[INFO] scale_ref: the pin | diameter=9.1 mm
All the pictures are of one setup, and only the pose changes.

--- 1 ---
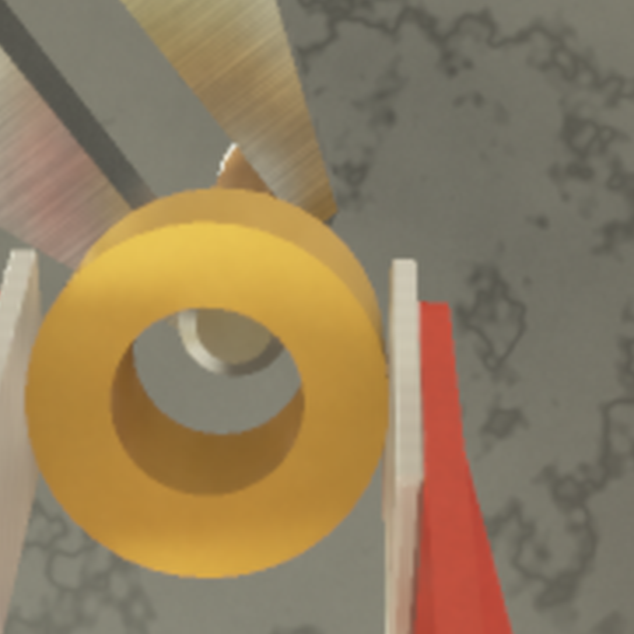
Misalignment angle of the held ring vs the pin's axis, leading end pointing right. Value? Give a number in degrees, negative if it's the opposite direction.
0
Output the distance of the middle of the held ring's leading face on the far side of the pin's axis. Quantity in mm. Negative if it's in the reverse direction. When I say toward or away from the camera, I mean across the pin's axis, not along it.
2
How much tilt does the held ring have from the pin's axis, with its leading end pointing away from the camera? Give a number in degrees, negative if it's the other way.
0
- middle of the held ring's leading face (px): (220, 349)
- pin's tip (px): (234, 325)
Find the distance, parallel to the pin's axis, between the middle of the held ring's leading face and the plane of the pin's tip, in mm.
Hard to tell from nearly end-on: about 0 to 5 mm. A look from the side would settle it.

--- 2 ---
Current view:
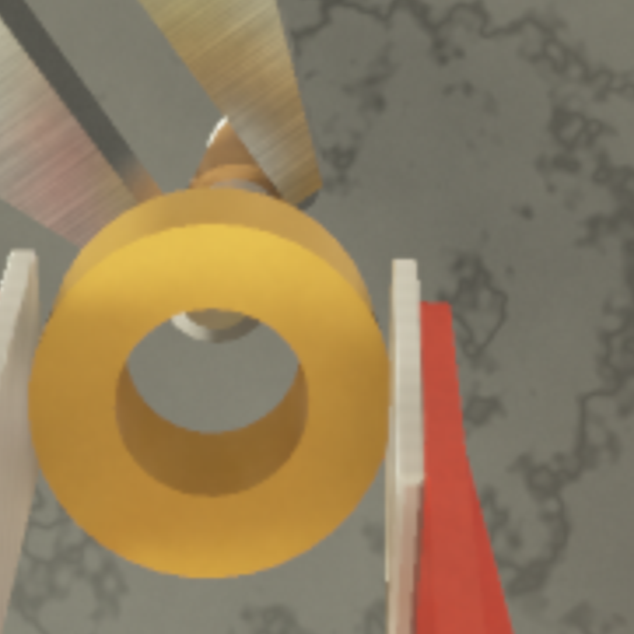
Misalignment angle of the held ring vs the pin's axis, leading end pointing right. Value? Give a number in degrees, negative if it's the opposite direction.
-4
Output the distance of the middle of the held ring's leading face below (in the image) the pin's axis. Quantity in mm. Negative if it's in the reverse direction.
4
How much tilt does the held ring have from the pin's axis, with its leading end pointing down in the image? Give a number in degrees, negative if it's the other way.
-1
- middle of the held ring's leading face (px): (213, 348)
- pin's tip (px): (215, 292)
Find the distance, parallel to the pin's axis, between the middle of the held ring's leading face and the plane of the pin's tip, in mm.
Hard to tell from nearly end-on: about 0 to 6 mm. A look from the side would settle it.

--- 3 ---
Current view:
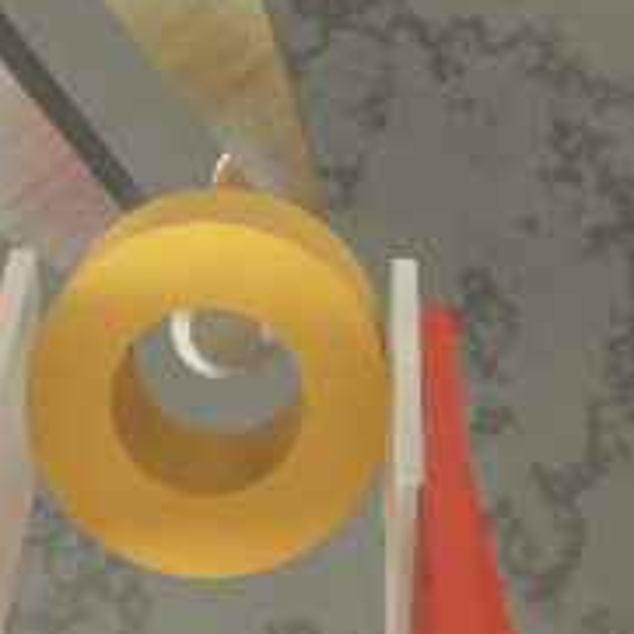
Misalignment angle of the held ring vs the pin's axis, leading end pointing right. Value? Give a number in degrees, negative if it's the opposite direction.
0
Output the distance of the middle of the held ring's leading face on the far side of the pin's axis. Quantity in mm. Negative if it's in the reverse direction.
0
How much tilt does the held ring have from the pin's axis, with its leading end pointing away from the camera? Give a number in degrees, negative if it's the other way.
0
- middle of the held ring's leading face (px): (220, 349)
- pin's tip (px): (225, 331)
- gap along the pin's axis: 6 mm

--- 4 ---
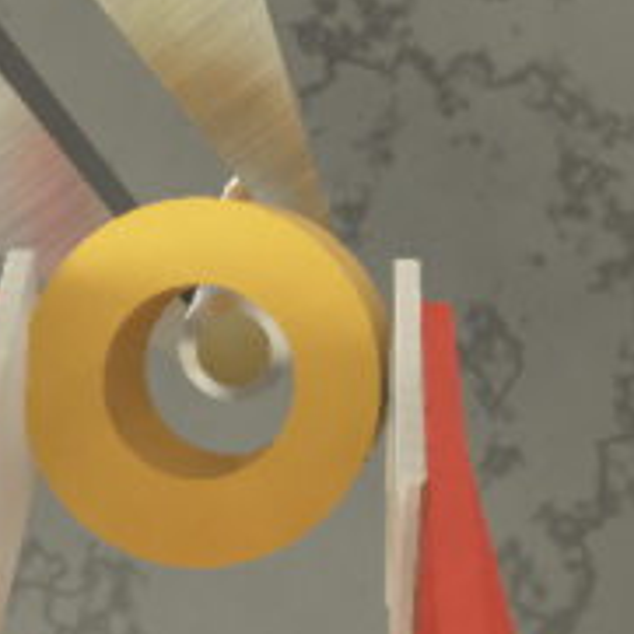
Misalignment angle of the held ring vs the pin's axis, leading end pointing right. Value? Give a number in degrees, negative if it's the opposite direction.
6
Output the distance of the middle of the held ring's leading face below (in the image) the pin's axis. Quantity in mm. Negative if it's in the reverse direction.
1
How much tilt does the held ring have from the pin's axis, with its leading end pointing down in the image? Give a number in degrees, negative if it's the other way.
9
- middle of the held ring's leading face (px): (231, 365)
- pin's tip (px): (233, 350)
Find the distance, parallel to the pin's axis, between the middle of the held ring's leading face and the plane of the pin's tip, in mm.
Hard to tell from nearly end-on: about 0 to 7 mm. A look from the side would settle it.
